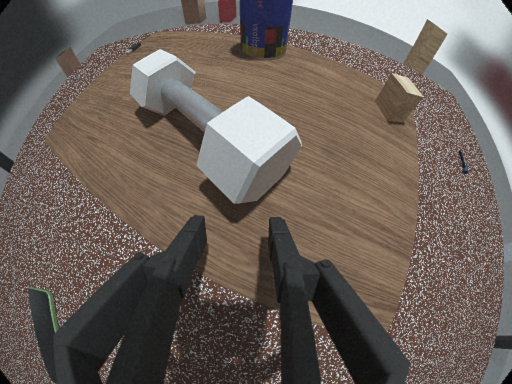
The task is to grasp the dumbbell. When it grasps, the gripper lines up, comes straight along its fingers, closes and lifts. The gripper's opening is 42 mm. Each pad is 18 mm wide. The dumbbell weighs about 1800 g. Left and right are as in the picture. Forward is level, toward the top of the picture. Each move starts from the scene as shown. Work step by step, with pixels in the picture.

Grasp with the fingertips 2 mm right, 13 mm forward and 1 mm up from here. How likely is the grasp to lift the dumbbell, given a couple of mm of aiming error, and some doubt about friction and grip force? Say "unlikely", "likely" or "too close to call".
Open fingertips: (210, 210) and (271, 211)
Their height above the table: 28 mm
Way in: clear.
The fingers overlap it by 1 mm from their tips.
They meet a corner or a slope.
That's too steep for friction to hold.
Answer: unlikely

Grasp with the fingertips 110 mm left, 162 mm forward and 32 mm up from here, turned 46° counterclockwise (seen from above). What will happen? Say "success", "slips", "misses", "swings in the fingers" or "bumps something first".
Open fingertips: (127, 76) and (159, 56)
Their height above the table: 58 mm
Way in: a finger hits the dumbbell at (169, 53).
Answer: bumps something first
